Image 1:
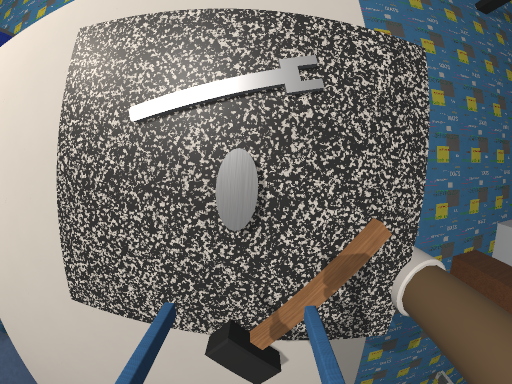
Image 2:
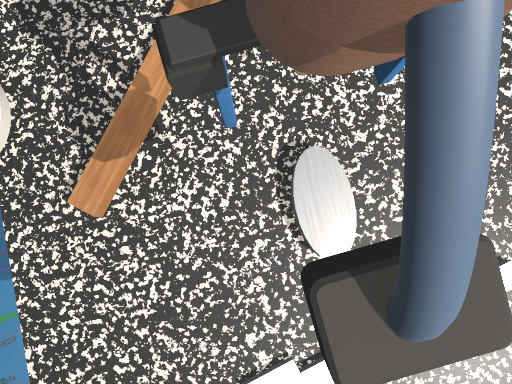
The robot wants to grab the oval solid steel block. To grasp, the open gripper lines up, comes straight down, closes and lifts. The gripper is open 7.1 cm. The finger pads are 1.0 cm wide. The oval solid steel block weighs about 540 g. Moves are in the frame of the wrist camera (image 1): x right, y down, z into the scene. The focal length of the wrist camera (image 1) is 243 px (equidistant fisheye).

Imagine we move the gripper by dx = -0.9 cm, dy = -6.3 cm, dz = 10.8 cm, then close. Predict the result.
The fingers miss it, and close on air.

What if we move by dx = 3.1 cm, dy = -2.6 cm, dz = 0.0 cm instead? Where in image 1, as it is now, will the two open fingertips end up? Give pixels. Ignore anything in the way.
(229, 269) and (361, 264)

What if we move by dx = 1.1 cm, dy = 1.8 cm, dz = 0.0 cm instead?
(197, 336) and (320, 336)
